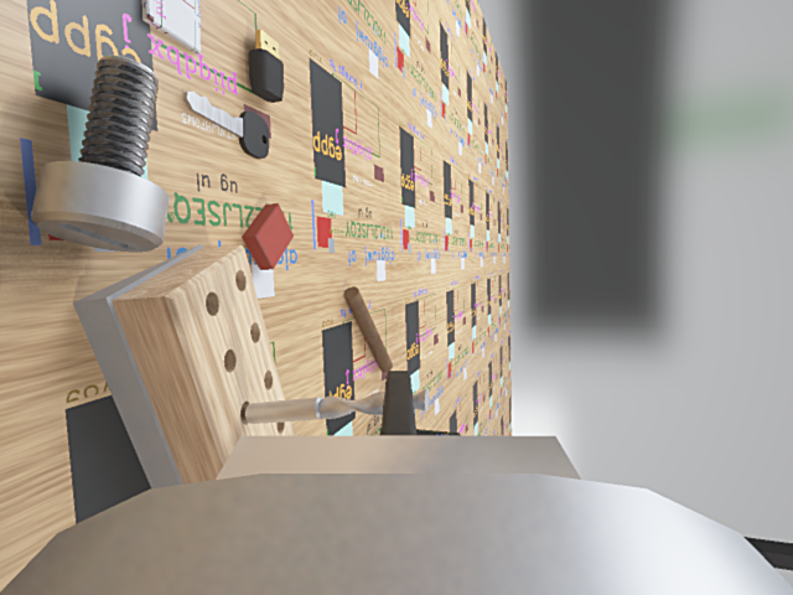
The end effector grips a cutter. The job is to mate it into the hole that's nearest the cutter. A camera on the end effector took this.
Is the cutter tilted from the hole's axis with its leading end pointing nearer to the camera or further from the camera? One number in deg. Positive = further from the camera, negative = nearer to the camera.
13

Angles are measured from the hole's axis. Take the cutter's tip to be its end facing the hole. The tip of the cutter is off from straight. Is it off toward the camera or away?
away

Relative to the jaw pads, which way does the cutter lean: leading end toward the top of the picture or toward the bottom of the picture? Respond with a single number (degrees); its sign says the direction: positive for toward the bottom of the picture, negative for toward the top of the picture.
14

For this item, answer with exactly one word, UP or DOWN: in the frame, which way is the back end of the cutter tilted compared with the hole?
UP

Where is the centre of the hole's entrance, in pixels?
(246, 412)

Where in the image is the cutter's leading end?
(250, 413)

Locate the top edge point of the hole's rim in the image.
(246, 401)

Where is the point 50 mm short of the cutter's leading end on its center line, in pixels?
(374, 403)

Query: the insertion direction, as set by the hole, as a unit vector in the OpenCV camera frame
[-0.98, 0.07, 0.18]

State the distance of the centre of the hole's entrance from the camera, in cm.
18.8 cm

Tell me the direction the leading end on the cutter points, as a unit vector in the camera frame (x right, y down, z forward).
[-0.91, 0.15, 0.39]

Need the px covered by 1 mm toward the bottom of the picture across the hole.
2.8

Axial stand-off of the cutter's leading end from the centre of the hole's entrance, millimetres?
2.1 mm

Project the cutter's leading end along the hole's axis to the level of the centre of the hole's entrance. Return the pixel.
(245, 413)
